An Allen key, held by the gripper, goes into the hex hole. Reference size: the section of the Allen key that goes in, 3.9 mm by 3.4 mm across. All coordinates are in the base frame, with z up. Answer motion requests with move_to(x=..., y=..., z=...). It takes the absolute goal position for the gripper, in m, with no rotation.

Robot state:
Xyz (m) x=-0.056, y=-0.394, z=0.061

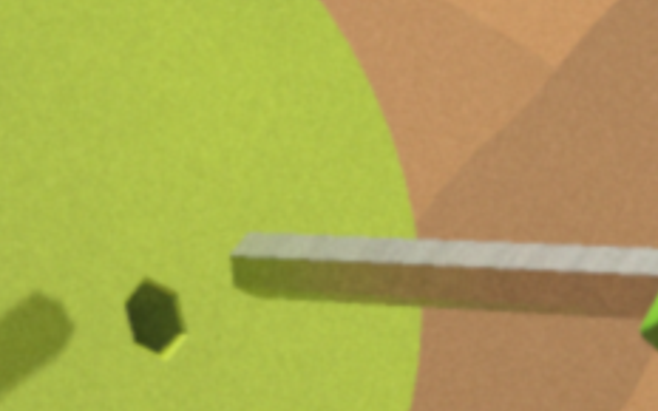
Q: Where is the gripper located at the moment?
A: x=-0.056, y=-0.394, z=0.061
